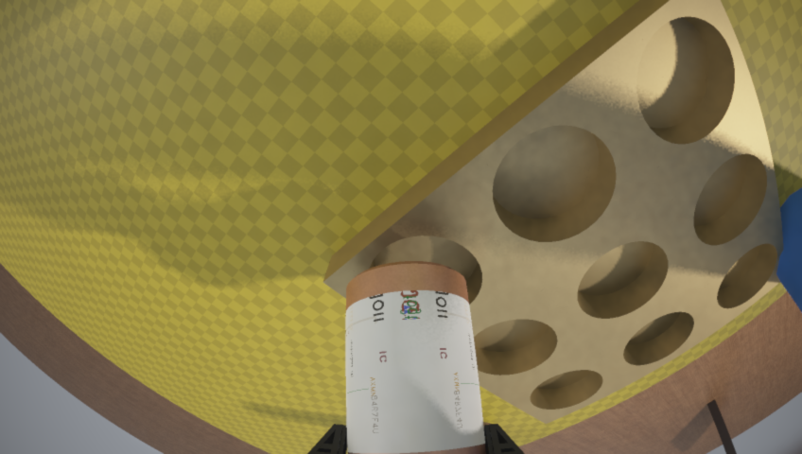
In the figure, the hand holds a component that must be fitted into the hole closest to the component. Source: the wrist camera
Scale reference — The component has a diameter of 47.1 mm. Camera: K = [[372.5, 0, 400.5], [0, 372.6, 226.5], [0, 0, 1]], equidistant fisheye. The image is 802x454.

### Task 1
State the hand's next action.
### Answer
Tilt the component's back end 6.7 degrees left and 23.7 degrees closer to the camera, pivoting on its leading end. Shift the component 7.8 mm right and 8.1 mm farther from the camera. Then push it straight in.
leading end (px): (406, 285)
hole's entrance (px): (425, 282)
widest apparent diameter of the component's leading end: 109 px
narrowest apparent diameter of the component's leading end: 43 px
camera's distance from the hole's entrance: 16.1 cm
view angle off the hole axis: 42.8 degrees
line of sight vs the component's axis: 67.1 degrees
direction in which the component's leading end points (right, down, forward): [-0.05, -0.85, 0.53]
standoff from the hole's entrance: 11.2 mm
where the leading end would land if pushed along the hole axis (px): (407, 267)
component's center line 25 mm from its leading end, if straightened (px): (401, 334)
